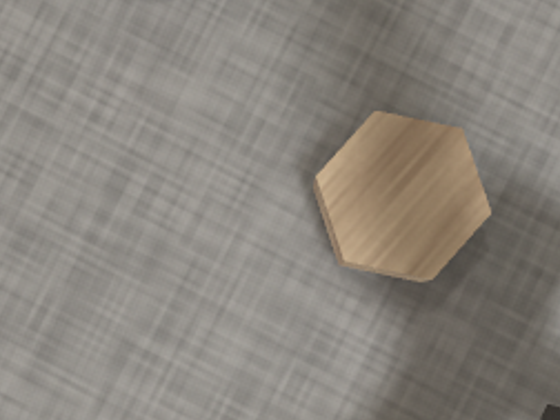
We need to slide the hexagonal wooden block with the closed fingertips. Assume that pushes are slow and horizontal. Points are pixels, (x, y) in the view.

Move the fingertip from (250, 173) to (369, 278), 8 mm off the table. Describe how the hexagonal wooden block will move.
It slides, and turns counterclockwise by about 50° (seen from above).
